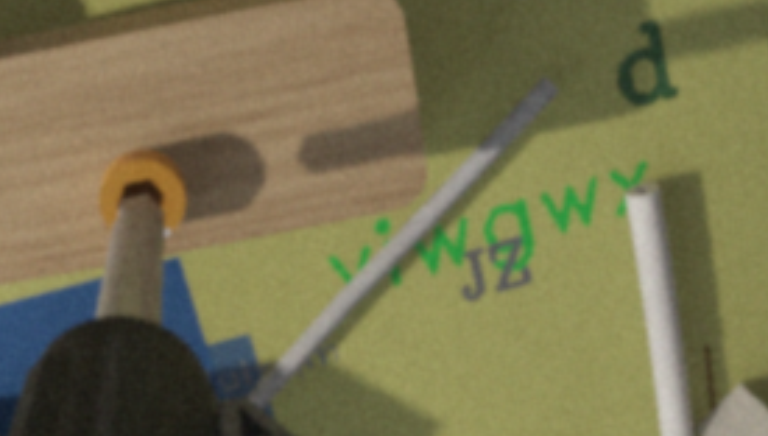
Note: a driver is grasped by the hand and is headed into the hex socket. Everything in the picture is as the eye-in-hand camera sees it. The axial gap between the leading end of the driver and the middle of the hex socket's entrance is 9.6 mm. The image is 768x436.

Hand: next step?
It's lined up and straight, so guide it straight in.
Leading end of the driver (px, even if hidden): x=140, y=216
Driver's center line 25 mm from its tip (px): x=135, y=262
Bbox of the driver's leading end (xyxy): [119, 197, 160, 235]
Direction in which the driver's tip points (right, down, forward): [0.00, -0.22, 0.98]
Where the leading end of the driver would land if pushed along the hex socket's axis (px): x=141, y=201
